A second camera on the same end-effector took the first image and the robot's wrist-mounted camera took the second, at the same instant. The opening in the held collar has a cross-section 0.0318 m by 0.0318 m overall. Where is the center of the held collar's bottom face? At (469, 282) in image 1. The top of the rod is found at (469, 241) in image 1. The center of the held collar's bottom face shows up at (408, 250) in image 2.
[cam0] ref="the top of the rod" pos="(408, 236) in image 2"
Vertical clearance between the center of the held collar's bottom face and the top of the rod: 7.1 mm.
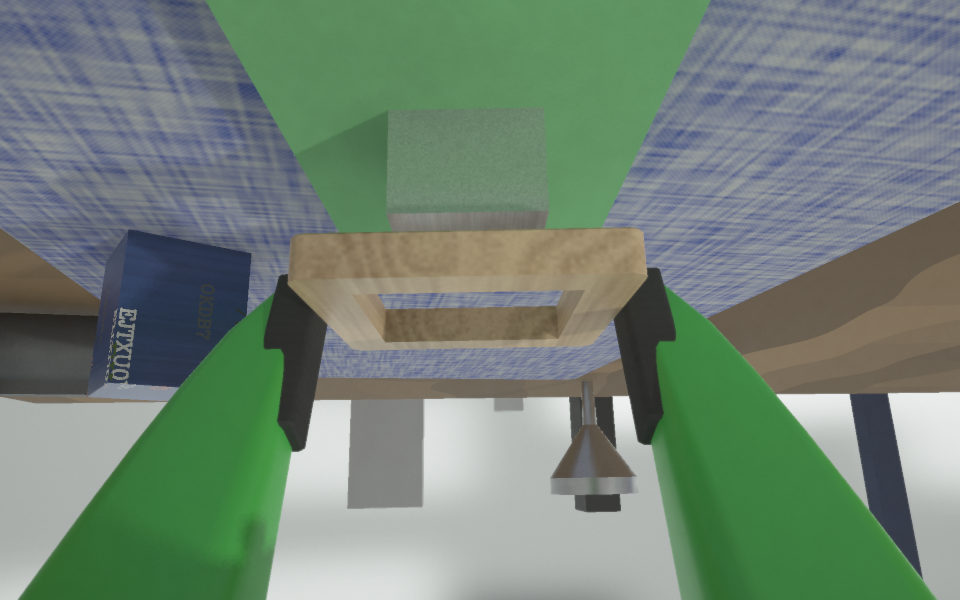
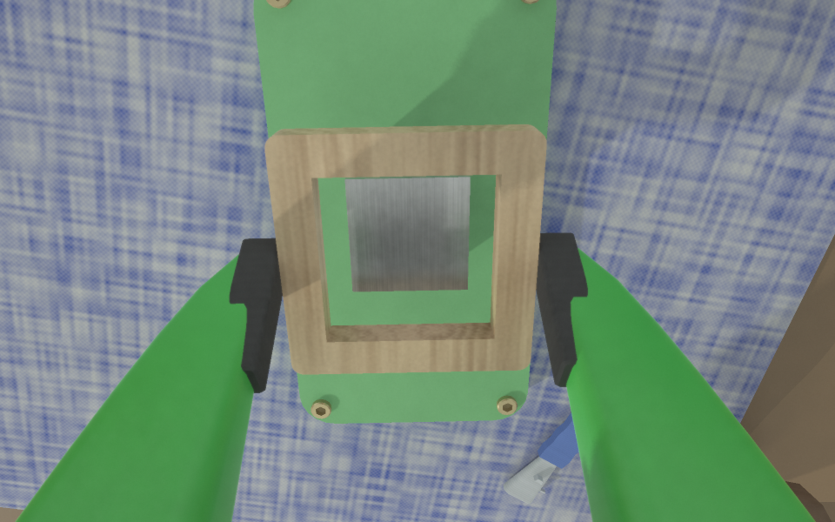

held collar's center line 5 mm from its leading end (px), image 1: (470, 312)
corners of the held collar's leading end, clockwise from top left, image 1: (286, 232), (647, 225), (588, 314), (354, 319)
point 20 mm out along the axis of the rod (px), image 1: (471, 360)
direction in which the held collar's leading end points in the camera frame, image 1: [-0.02, -0.96, 0.27]
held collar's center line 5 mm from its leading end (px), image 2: (408, 260)
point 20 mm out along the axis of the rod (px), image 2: (408, 279)
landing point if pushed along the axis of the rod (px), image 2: (408, 236)
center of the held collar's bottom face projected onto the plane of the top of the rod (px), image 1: (469, 241)
